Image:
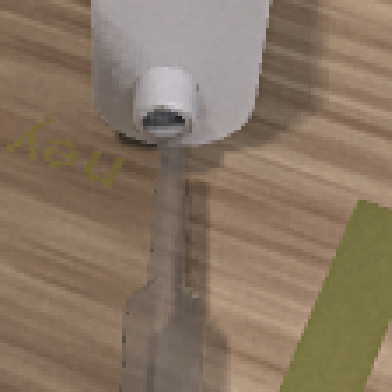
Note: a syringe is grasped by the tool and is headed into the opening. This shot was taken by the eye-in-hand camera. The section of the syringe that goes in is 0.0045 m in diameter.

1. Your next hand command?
Move the syringe 0.0014 m left and 0.0027 m towards the camera. Then push it straight in.
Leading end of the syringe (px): [173, 148]
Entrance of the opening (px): [164, 123]
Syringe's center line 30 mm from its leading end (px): [162, 362]
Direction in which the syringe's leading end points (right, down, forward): [0.09, -0.85, 0.51]
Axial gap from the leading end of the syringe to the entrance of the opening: 0.0019 m
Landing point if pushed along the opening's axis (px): [174, 136]
